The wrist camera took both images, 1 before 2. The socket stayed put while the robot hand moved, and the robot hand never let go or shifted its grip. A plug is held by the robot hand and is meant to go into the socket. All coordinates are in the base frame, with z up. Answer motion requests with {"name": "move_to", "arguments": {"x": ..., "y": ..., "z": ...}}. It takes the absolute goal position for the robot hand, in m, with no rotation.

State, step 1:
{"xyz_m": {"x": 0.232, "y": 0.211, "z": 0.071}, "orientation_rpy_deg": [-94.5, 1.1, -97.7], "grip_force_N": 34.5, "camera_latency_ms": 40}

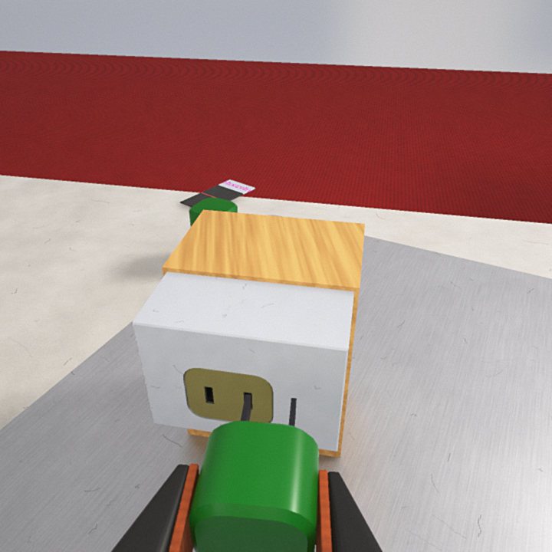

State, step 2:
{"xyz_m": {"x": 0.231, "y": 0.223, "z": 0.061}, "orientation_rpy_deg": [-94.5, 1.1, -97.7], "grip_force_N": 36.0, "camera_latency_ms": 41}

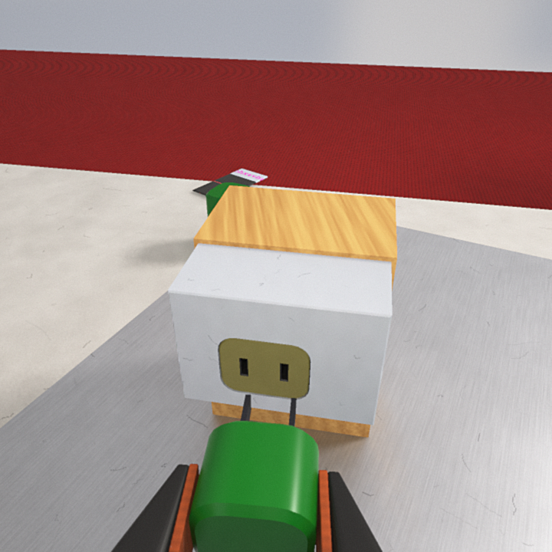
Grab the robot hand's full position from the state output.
{"x": 0.231, "y": 0.223, "z": 0.061}
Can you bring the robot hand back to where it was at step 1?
{"name": "move_to", "arguments": {"x": 0.232, "y": 0.211, "z": 0.071}}
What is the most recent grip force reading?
36.0 N
